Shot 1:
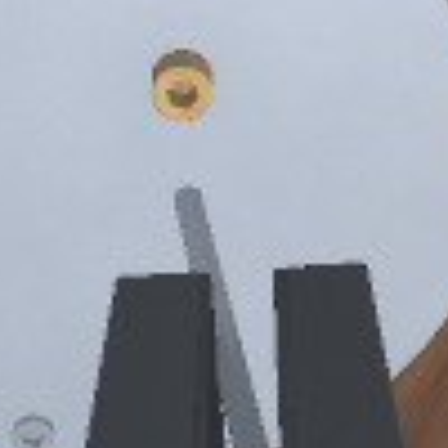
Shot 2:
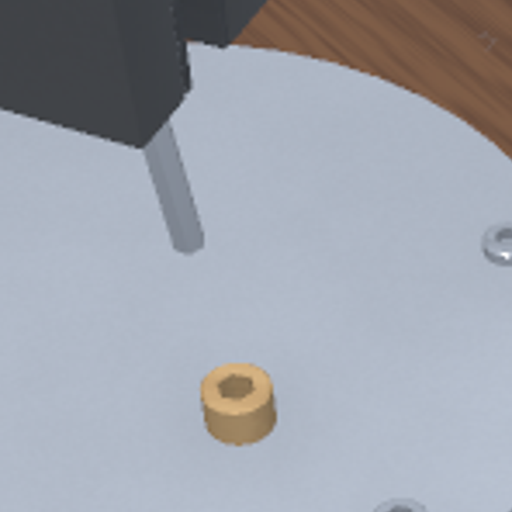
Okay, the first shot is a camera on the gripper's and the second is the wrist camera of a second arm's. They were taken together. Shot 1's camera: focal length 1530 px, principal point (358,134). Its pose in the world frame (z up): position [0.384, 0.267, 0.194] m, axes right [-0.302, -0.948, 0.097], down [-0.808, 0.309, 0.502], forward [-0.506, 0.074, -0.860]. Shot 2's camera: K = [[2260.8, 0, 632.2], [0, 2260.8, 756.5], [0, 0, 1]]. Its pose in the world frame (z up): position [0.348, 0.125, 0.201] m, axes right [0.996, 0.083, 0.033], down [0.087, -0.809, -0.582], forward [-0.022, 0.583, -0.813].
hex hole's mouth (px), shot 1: (182,95)
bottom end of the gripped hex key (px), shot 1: (187,196)
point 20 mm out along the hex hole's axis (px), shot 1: (182,177)
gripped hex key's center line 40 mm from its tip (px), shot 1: (243,419)
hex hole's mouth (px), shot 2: (235,385)
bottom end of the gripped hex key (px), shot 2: (189,243)
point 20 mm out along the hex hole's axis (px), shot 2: (214,248)
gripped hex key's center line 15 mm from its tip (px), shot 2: (157,139)
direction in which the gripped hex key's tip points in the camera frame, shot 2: [0.04, 0.48, 0.87]
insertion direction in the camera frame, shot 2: [-0.03, 0.58, 0.81]
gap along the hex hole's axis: 20 mm
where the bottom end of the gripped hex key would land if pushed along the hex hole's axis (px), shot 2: (212,380)
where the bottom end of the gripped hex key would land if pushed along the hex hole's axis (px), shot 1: (186,114)
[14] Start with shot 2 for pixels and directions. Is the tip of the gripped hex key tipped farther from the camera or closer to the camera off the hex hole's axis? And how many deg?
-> farther, 6°
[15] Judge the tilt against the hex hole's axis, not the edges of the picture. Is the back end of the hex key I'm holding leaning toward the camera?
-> Yes.
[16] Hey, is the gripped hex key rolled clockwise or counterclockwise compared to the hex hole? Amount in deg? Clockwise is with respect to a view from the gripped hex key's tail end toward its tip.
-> Can't tell exactly from this view: somewhere between 38° clockwise and 3° clockwise. I'd look again from closer, or from another side.
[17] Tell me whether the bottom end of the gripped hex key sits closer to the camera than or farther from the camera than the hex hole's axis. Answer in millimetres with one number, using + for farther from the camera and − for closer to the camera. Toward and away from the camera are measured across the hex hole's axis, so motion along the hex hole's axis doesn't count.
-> 1
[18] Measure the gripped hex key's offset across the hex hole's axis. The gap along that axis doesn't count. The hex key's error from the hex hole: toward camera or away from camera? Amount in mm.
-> Away from camera, 1 mm.
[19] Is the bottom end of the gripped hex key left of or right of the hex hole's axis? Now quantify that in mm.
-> left, 2 mm
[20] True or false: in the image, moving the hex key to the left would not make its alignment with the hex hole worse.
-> False
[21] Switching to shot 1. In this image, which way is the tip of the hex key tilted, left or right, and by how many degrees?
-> Left, 8 degrees
